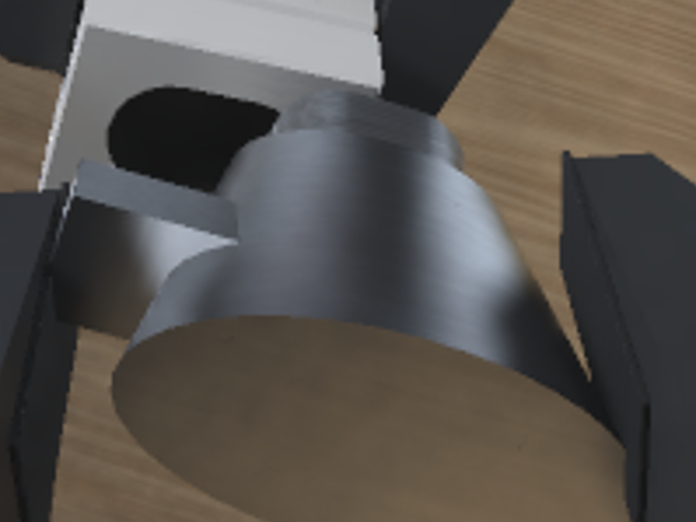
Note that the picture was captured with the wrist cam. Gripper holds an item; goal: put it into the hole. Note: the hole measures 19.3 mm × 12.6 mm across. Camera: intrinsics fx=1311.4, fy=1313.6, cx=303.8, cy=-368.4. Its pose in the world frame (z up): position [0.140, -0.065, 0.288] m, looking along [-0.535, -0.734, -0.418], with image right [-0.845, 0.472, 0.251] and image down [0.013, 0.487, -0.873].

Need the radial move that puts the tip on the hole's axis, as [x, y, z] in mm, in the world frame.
[12.8, -6.6, -5.0]
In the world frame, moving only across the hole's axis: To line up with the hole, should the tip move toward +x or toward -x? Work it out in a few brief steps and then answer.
Move to the right ≈ -15.2 mm, along [-0.86, 0.45, 0.25]
Move further from the camera ≈ 1.2 mm, along [-0.17, 0.22, -0.96]
x: -15.2 × -0.86 + 1.2 × -0.17 = 12.9 mm
Answer: +x
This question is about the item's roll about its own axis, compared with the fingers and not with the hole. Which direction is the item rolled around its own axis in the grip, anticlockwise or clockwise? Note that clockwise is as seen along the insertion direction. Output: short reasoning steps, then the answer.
Across its tip, its midline runs from [278, 124] to [453, 175]
Square in the fingers, that would run from [273, 153] to [459, 147]
So it's rolled about 21° clockwise
Answer: clockwise
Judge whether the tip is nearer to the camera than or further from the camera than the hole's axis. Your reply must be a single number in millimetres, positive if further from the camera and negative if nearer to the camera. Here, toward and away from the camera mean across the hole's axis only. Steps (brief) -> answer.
Tip at [366, 150], hole at [206, 147]
Gap along the axis ≈ 2.2 mm
Pushed straight in, it lands at [364, 134]
Its miss has a component of 10.0 px nearer to the camera
Scale that way ≈ 8.52 px/mm
Offset = 10.0 / 8.52 = 1.2 mm
Answer: -1.2
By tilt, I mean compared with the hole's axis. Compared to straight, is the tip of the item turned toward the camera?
No
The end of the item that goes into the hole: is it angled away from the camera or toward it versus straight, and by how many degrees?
Away from the camera, 3°
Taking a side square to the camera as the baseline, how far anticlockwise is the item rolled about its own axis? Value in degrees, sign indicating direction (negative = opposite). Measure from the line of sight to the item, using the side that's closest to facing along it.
-21
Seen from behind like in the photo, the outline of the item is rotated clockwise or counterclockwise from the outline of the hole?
clockwise
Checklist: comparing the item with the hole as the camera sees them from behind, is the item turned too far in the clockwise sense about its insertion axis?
Yes
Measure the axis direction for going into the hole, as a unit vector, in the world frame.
[-0.49, -0.87, -0.11]
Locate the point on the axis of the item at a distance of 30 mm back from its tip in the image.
[378, 423]
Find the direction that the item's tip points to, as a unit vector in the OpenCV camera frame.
[0.02, -0.28, 0.96]
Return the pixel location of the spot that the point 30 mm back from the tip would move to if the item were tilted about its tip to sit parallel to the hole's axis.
[394, 440]
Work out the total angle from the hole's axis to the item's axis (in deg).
4°
